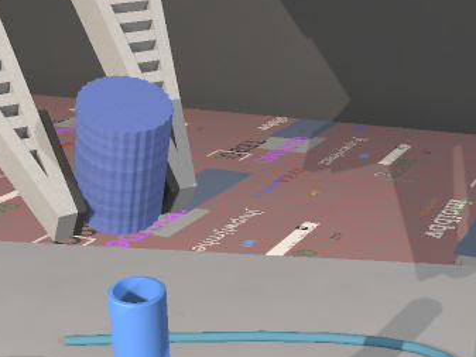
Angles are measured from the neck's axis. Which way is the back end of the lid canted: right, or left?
It's canted right.
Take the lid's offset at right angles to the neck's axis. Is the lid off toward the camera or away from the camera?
away from the camera
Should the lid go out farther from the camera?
No
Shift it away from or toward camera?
Toward
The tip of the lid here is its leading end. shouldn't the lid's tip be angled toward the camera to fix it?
yes
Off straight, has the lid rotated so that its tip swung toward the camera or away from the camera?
Away from the camera
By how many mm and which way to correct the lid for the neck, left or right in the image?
2 mm right
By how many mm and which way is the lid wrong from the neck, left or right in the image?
2 mm left
